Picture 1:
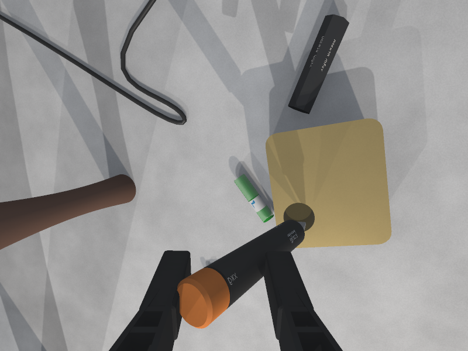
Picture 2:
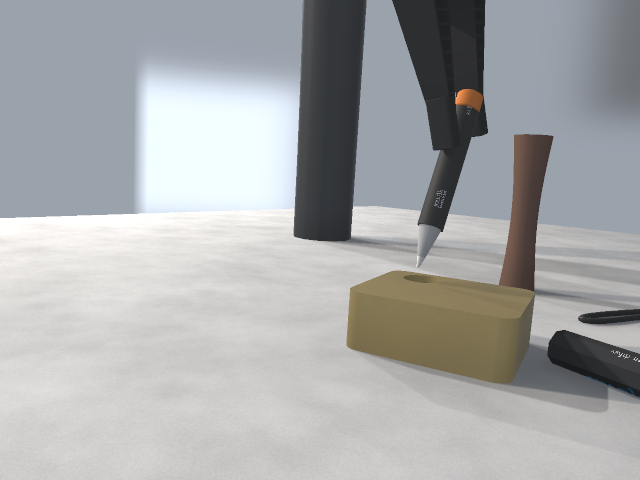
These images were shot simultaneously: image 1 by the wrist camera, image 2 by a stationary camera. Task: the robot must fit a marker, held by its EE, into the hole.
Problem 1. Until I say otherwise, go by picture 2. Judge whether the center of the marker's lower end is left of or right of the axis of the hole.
Left
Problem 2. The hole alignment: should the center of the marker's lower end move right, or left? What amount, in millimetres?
Right, 3 mm
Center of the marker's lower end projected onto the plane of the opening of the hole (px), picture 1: x=304, y=219
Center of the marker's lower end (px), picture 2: x=417, y=267
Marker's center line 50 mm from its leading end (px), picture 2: x=444, y=180
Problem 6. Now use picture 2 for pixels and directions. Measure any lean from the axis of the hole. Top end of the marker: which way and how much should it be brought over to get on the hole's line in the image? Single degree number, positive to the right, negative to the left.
-12°
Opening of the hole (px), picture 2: x=421, y=278
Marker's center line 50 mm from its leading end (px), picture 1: x=270, y=248
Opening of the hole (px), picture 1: x=298, y=217
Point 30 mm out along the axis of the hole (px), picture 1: x=300, y=234
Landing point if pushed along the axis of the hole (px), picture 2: x=416, y=279
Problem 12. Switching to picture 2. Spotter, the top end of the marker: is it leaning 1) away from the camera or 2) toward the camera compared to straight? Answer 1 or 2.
1
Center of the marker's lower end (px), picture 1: x=304, y=223
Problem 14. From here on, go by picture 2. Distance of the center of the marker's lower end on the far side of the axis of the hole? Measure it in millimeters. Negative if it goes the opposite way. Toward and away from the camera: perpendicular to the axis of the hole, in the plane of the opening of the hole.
-3
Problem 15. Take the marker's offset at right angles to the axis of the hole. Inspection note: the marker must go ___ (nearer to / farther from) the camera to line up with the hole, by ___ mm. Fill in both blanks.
Farther from, 3 mm
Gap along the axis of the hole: 7 mm
